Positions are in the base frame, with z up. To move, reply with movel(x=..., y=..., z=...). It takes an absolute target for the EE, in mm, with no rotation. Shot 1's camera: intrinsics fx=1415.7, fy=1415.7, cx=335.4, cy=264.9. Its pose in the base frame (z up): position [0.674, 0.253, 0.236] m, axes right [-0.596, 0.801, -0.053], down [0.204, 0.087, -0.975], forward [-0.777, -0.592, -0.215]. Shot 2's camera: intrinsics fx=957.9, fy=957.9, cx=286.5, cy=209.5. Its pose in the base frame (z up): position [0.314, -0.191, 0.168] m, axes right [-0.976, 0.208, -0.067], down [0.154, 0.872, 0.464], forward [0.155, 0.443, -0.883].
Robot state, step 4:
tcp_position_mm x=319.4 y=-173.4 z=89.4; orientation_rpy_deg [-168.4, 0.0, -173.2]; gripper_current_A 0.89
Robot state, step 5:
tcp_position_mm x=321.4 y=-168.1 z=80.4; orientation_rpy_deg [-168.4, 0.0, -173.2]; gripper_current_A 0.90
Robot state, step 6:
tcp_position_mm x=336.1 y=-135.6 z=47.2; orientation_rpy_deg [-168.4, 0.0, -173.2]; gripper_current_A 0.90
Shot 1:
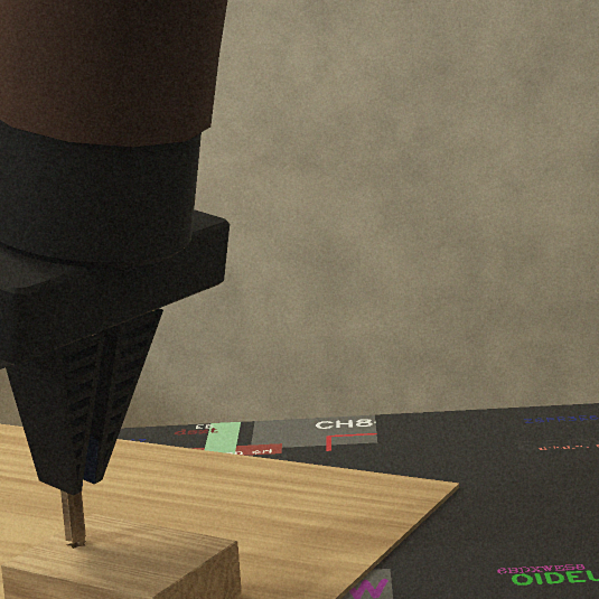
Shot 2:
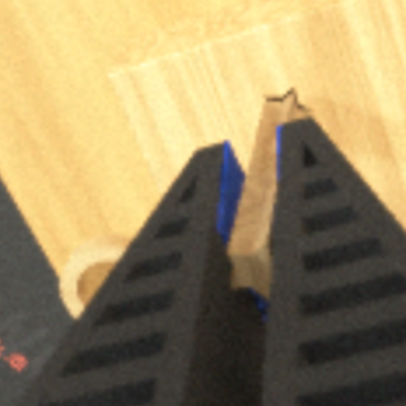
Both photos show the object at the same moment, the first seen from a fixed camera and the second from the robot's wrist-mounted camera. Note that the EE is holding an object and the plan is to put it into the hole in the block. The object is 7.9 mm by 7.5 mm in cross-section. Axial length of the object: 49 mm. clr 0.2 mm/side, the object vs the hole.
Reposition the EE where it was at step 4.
movel(x=319.4, y=-173.4, z=89.4)

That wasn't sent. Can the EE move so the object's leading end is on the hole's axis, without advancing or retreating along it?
movel(x=336.1, y=-135.7, z=47.2)
